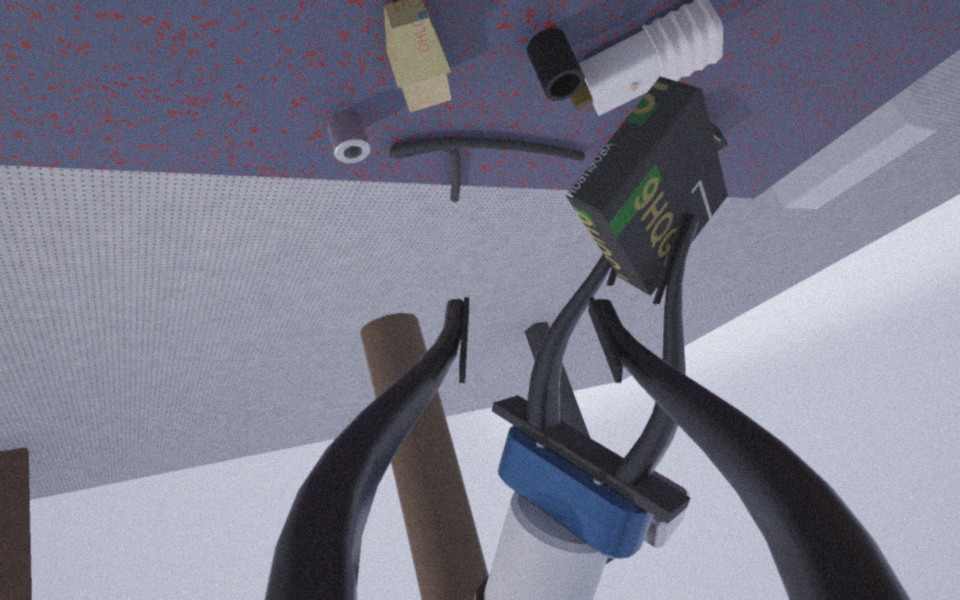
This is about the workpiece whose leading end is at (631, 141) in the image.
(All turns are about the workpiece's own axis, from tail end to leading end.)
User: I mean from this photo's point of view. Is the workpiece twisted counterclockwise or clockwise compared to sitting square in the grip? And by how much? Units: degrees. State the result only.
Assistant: 9 deg clockwise
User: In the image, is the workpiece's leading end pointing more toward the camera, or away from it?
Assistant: toward
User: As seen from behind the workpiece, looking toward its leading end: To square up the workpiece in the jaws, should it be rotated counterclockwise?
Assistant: no
